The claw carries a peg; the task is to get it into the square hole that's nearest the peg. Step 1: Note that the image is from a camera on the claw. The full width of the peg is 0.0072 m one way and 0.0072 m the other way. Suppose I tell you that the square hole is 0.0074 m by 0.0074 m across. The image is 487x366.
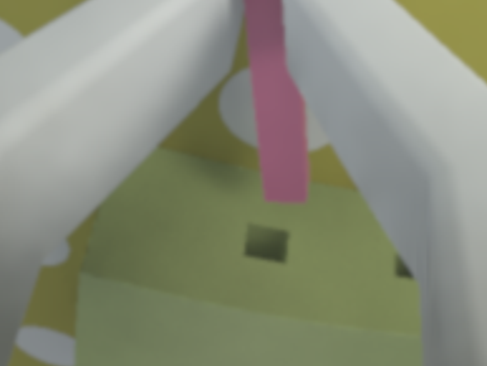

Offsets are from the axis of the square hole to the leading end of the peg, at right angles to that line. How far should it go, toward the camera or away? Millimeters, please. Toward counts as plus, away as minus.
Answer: +7 mm
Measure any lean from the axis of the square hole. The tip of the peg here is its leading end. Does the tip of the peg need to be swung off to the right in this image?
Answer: No.
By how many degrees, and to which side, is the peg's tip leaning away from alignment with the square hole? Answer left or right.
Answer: 16 degrees, right
